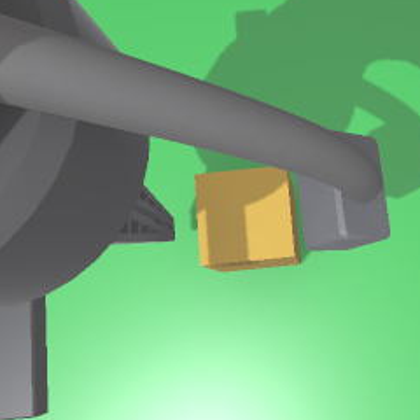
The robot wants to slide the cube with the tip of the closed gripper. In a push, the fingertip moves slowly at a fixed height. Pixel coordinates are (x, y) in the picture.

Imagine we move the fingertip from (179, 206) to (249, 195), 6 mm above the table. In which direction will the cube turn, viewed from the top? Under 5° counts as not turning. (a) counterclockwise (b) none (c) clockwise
c
